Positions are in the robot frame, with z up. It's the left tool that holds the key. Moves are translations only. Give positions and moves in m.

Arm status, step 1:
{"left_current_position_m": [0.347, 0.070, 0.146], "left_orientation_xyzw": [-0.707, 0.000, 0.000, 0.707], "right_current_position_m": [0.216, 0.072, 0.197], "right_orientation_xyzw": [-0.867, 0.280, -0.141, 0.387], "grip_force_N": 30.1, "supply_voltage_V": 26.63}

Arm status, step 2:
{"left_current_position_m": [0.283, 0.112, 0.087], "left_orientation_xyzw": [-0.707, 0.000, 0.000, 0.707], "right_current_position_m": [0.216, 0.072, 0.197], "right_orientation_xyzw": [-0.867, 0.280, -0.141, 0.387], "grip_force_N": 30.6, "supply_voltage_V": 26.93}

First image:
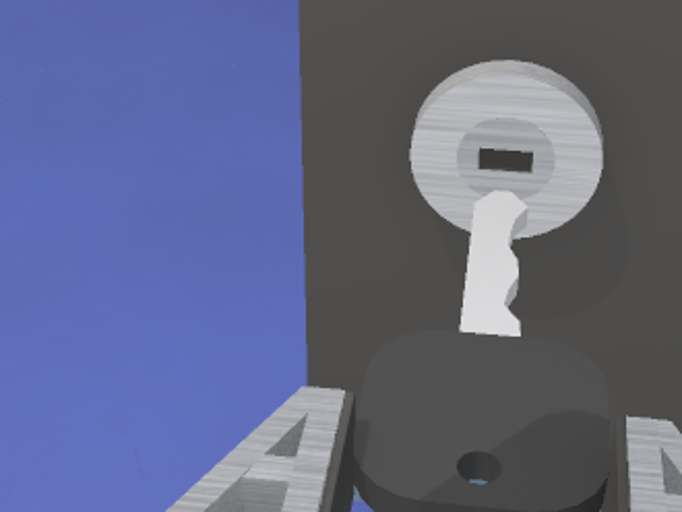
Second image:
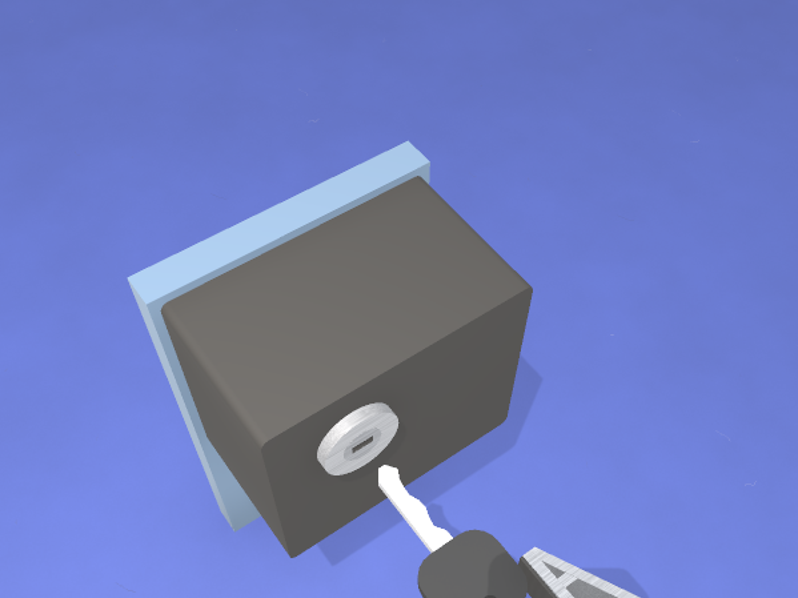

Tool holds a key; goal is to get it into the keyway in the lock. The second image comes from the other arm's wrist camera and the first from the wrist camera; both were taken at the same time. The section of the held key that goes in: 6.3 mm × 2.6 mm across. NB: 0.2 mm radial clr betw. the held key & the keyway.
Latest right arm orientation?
[-0.867, 0.280, -0.141, 0.387]
